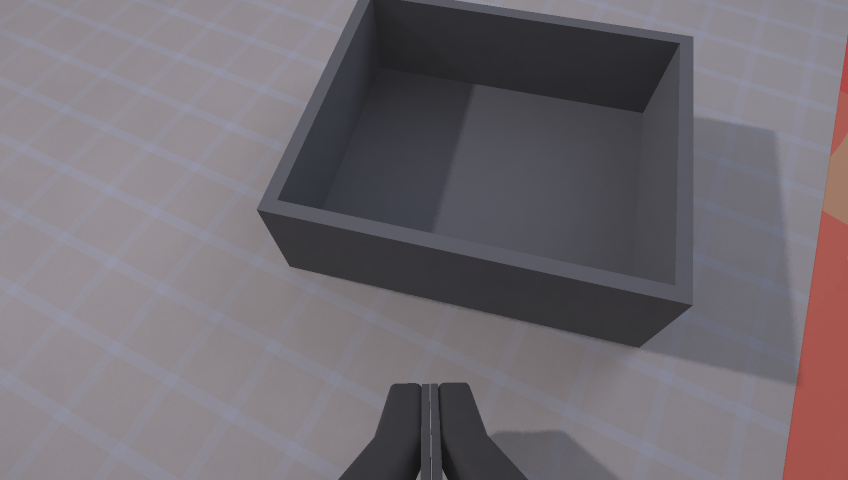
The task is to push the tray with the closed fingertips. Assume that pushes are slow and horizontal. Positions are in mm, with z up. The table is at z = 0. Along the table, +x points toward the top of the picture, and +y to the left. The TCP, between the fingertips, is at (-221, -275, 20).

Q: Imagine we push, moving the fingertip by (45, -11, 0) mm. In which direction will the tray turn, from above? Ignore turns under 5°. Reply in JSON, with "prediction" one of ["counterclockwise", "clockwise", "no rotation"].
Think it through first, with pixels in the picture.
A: The push goes from (430, 401) to (468, 233).
In the picture, it goes mostly up.
The center of mass is at (488, 162). Projected to the push's height, it's at (491, 146).
The push's line passes through the center of mass.
Pushing up, through the center of mass, slides it with almost no turn.
Answer: {"prediction": "no rotation"}
